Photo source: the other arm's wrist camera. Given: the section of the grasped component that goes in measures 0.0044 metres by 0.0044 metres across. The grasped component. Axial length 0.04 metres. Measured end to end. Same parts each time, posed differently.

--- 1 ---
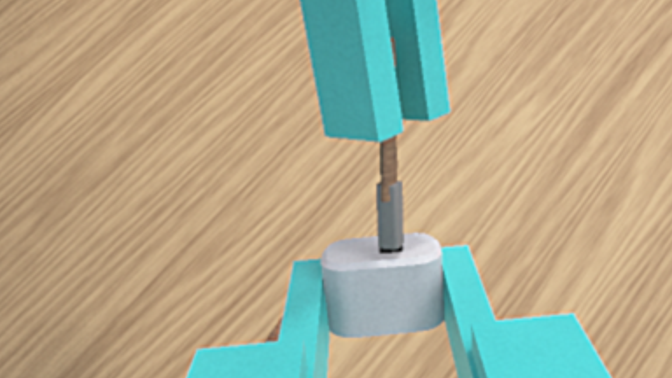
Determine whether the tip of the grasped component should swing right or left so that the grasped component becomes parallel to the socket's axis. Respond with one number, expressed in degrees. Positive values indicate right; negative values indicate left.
3
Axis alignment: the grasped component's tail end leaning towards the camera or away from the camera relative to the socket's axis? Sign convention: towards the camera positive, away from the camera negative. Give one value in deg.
-4
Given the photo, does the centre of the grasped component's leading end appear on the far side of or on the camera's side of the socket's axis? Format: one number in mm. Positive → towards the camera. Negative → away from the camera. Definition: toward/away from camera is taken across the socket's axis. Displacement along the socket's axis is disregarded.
3
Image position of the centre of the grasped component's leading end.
(391, 245)
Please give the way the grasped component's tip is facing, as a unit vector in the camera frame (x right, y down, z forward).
[0.02, 0.97, 0.25]
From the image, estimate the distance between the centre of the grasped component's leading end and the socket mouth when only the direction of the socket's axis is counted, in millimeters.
2 mm

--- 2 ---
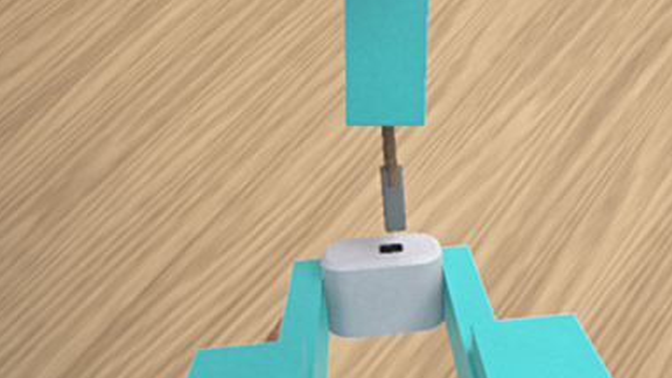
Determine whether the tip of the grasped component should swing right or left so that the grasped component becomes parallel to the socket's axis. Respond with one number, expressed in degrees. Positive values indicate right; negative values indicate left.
0
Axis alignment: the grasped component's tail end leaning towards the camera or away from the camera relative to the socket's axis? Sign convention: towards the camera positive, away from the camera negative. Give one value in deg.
0
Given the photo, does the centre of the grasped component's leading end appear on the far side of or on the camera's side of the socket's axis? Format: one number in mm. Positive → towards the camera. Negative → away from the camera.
0
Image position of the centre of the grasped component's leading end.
(395, 228)
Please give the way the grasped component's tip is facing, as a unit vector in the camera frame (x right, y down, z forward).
[0.07, 0.95, 0.31]
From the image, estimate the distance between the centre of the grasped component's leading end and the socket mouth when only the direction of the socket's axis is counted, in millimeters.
4 mm

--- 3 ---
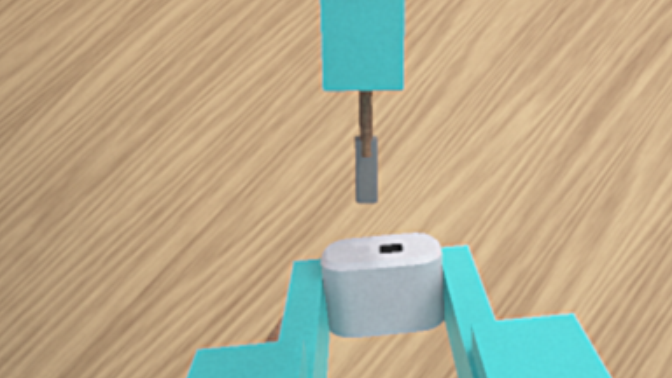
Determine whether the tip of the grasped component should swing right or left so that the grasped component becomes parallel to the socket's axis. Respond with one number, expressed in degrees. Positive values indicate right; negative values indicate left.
4
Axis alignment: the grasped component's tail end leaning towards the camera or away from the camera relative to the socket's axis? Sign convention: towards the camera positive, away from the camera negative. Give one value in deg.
1
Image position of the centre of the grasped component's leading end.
(366, 200)
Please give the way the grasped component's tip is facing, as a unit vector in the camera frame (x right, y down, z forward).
[-0.01, 0.95, 0.32]
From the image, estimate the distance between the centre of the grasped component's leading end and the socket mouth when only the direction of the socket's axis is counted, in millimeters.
11 mm

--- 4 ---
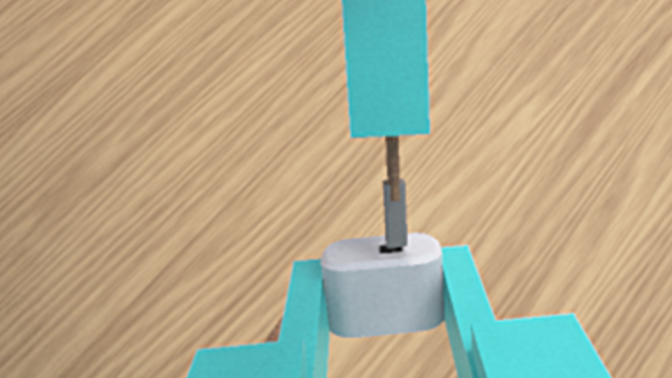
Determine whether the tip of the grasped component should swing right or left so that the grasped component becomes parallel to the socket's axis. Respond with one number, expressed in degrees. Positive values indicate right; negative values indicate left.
2
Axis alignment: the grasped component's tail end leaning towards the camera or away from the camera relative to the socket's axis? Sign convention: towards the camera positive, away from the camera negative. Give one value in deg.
-3
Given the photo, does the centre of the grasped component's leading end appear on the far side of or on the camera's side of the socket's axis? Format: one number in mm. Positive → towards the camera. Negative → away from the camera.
2
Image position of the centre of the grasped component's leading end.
(396, 243)
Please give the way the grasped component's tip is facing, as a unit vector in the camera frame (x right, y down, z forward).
[0.04, 0.96, 0.27]
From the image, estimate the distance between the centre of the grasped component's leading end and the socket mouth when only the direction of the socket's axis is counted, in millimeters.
2 mm

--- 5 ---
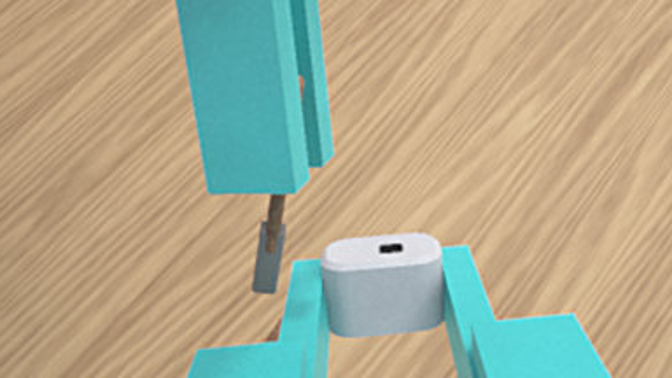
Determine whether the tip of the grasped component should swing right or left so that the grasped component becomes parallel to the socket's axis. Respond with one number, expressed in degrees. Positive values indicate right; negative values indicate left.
15
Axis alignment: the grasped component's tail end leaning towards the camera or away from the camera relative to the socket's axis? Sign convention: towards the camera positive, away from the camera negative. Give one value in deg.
13
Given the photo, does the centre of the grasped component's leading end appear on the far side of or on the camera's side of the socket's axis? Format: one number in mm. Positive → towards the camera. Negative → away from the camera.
13
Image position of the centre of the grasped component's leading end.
(264, 286)
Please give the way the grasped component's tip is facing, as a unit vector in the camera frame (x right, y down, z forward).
[-0.22, 0.86, 0.47]
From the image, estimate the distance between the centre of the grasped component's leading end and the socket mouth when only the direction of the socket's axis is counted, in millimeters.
1 mm

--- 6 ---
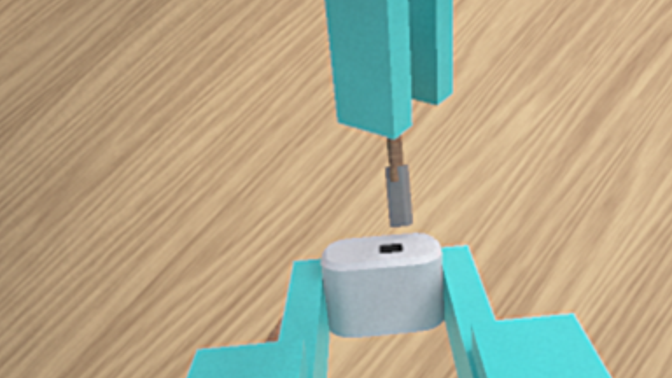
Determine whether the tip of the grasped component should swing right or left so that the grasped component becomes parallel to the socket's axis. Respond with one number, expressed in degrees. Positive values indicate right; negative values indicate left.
-1
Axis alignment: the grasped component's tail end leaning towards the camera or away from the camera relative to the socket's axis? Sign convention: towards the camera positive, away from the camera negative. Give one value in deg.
-13
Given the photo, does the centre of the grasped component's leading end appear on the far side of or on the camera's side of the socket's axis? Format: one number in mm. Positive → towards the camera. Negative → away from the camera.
-7
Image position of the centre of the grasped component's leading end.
(401, 225)
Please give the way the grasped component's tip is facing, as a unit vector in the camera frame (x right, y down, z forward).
[0.08, 0.99, 0.10]
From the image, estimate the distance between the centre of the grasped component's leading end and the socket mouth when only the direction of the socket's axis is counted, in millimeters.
2 mm

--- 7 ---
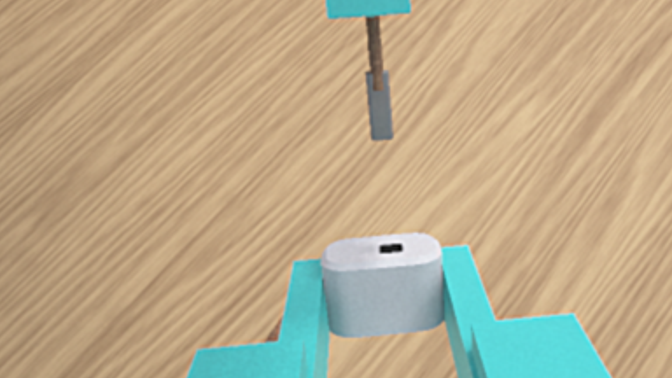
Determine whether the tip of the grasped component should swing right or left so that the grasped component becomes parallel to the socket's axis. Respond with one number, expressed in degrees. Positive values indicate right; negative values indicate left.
0
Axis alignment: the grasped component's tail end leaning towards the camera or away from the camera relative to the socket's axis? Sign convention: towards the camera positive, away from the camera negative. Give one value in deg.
0
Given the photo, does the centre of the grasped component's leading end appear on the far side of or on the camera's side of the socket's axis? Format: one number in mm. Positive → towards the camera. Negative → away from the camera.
0
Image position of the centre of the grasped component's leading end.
(382, 137)
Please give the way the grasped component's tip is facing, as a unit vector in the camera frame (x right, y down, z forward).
[0.07, 0.95, 0.32]
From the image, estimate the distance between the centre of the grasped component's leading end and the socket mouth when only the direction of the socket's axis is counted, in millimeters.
23 mm

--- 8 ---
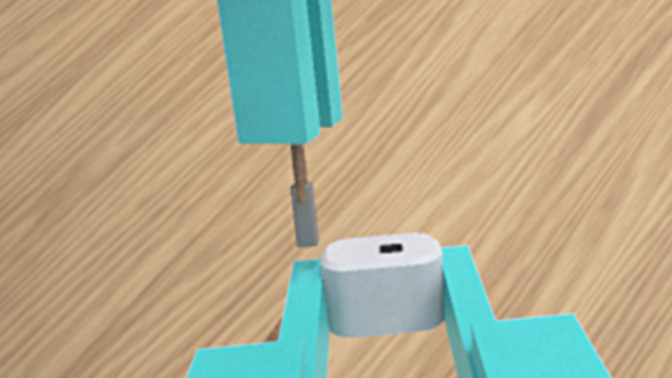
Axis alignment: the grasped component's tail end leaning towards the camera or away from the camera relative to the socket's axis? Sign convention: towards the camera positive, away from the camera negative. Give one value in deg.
-4
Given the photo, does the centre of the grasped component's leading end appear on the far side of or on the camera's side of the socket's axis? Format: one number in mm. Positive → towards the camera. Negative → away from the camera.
-5
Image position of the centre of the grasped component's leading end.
(308, 244)
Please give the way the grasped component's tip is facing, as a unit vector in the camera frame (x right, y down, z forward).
[0.07, 0.97, 0.25]
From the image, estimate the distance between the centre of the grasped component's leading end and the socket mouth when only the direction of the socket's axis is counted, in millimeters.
1 mm
